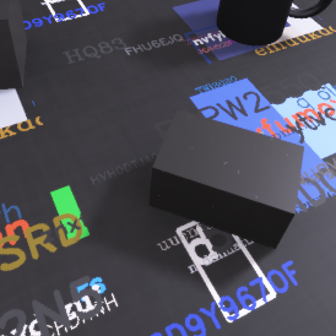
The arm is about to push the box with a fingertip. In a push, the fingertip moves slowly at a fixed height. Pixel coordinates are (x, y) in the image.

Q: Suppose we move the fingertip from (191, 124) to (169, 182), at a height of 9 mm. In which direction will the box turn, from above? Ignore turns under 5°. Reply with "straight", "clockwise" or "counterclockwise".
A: counterclockwise
